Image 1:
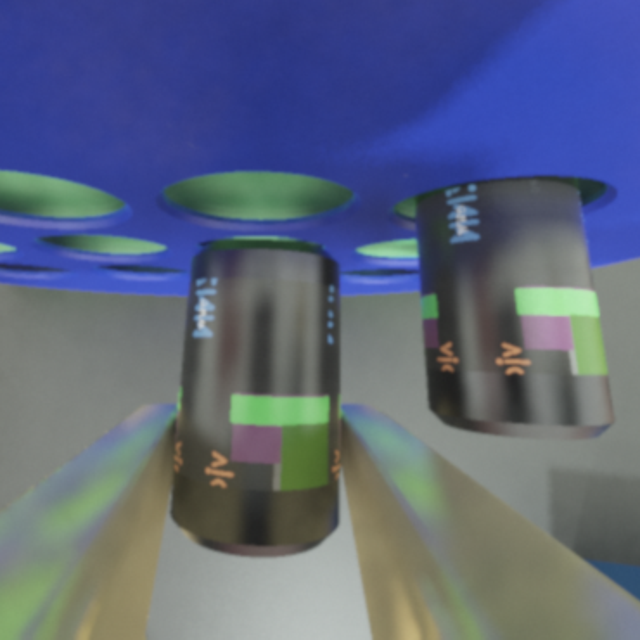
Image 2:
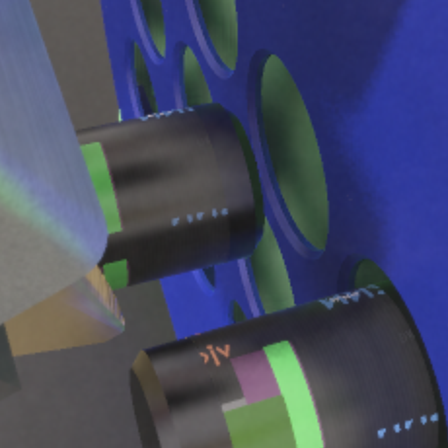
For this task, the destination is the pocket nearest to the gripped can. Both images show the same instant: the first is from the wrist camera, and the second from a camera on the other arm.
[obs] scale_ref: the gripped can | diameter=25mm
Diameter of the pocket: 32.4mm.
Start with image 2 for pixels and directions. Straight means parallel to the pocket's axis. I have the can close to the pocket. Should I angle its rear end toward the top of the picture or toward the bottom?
Bottom
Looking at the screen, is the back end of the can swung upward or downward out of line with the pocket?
upward
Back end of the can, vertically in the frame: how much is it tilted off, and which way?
2°, up
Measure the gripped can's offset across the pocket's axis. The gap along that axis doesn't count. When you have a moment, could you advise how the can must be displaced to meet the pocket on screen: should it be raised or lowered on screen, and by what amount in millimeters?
Raised, 2 mm
